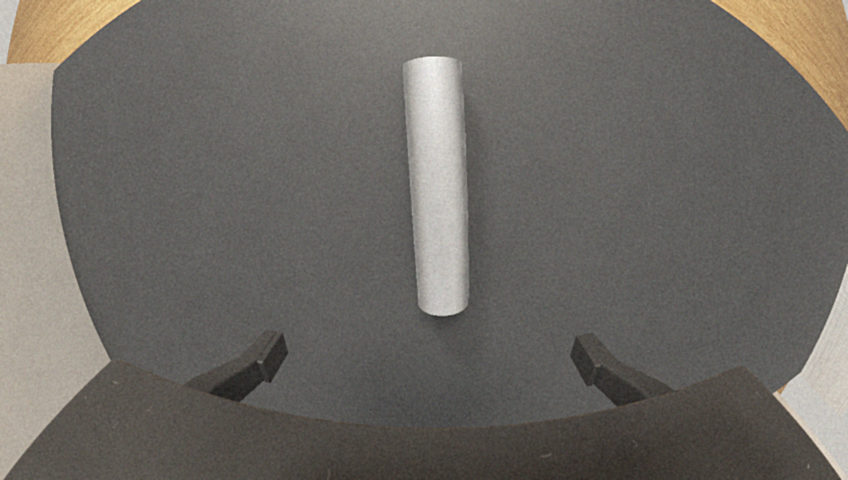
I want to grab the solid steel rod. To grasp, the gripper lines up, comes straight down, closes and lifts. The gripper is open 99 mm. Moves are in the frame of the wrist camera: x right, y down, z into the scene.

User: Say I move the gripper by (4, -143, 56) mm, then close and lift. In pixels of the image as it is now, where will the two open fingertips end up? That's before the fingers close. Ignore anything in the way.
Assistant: (349, 53) and (520, 55)

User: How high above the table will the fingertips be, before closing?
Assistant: 19 mm

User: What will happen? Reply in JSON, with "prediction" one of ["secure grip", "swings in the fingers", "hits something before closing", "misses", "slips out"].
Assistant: {"prediction": "misses"}
